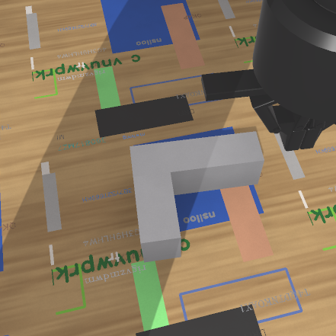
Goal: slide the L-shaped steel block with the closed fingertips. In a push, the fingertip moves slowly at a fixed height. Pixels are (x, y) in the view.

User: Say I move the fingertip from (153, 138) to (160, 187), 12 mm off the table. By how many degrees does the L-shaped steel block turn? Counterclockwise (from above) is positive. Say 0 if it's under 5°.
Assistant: 15
